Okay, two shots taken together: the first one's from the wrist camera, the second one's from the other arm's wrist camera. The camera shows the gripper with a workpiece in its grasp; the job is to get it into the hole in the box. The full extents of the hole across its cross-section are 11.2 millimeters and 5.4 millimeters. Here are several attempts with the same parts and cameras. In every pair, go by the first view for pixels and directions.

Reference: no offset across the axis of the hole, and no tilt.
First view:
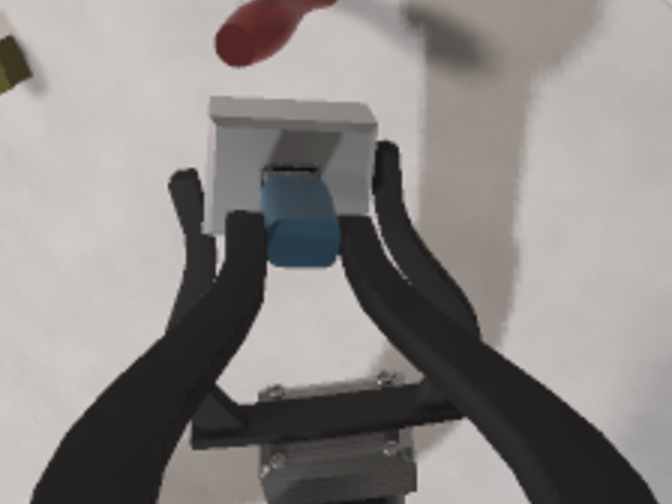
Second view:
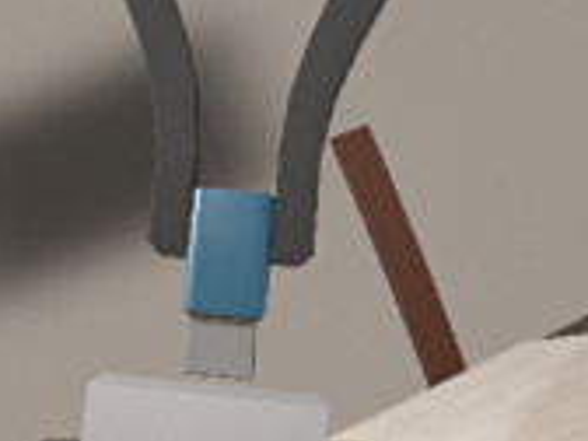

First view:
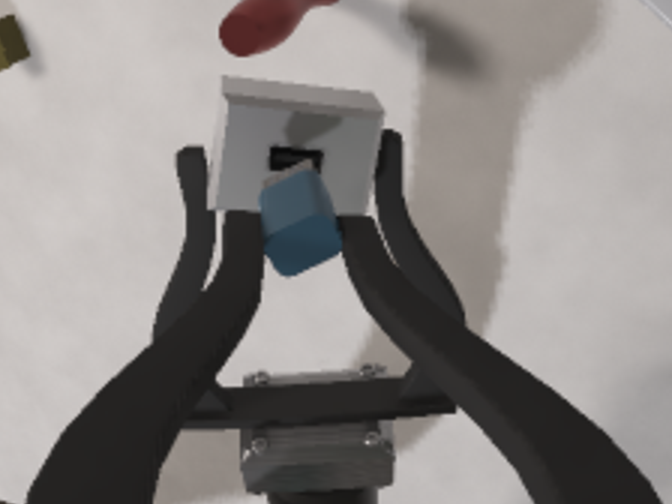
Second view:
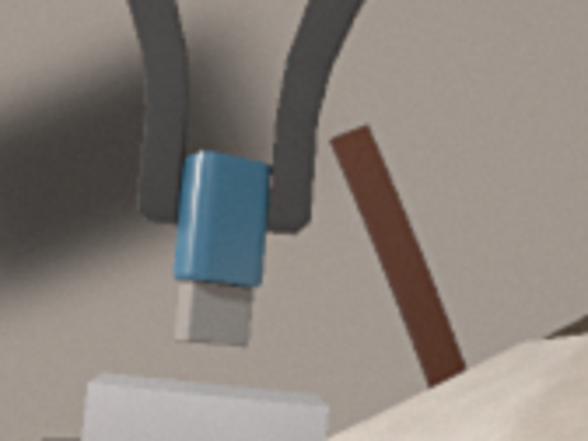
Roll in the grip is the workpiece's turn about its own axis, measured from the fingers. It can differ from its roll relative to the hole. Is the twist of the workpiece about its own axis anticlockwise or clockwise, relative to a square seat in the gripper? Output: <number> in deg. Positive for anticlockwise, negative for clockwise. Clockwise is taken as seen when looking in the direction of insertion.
30.9
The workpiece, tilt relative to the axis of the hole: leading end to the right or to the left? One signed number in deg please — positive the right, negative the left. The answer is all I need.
0.8
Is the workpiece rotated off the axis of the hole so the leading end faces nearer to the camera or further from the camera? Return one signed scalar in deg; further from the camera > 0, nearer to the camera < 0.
-1.9
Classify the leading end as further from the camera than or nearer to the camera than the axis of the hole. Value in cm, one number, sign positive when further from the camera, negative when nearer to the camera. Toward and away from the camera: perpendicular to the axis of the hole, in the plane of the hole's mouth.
0.13

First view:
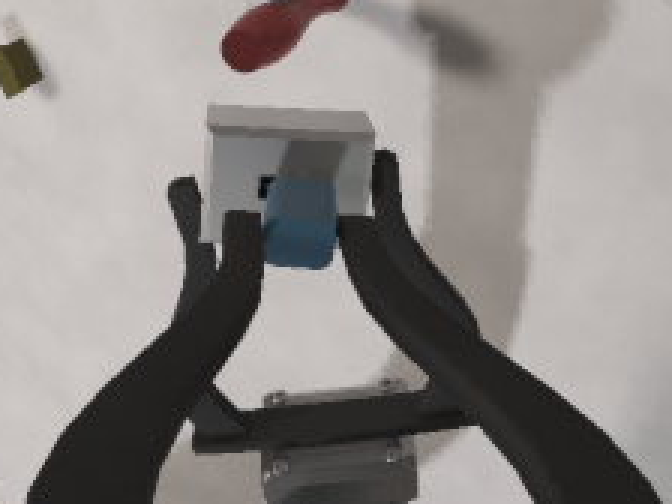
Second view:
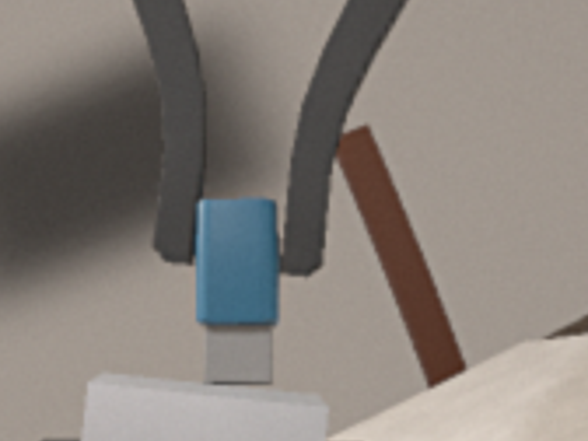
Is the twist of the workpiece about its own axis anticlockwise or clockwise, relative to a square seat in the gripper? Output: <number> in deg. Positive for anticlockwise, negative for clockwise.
0.0
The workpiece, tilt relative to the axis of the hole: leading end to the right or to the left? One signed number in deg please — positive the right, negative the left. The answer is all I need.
5.5
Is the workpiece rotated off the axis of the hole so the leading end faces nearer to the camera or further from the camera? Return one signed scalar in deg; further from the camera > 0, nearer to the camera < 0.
1.1
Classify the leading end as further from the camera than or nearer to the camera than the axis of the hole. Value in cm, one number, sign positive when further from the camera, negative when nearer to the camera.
-0.10

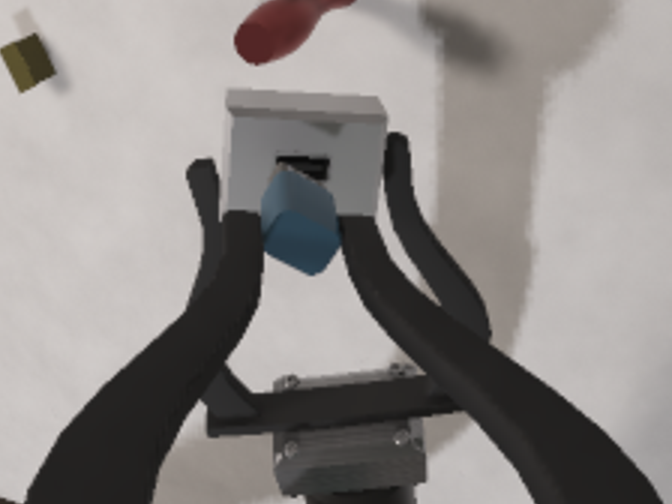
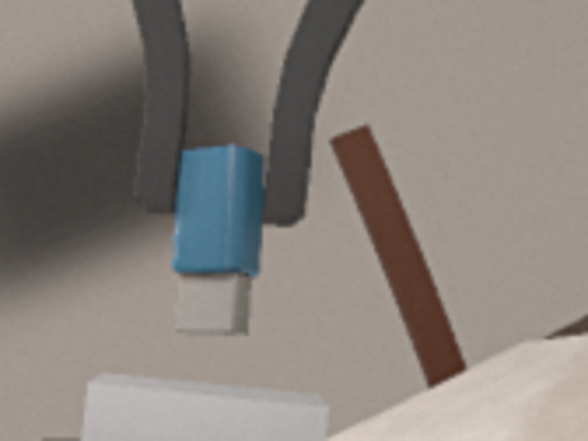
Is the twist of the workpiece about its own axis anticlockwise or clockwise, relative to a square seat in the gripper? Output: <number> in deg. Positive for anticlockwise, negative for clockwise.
-26.4
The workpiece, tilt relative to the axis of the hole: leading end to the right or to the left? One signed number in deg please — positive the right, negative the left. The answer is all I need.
1.7
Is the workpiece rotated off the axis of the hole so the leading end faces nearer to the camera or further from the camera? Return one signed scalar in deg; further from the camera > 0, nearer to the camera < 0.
0.6

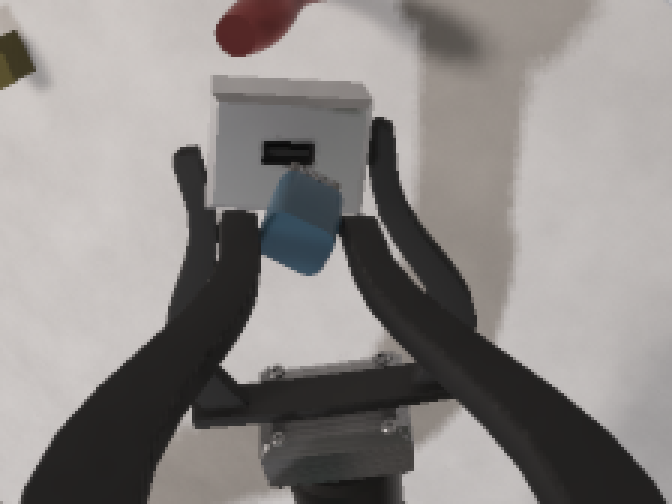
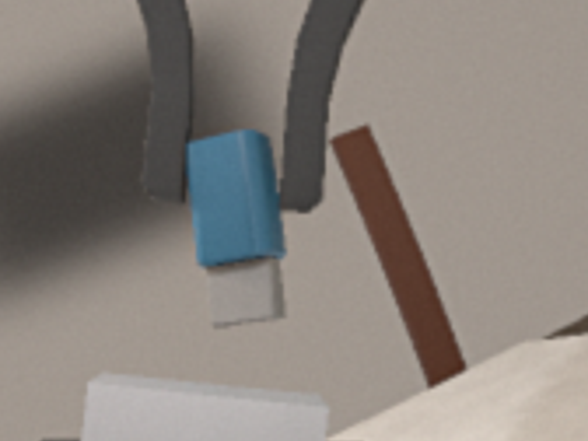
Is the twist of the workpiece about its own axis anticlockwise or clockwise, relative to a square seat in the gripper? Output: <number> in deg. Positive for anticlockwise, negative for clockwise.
-20.7
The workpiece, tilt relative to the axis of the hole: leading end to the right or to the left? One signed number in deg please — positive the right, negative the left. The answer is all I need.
11.4
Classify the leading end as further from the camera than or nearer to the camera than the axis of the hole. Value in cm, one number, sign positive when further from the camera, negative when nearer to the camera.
0.35
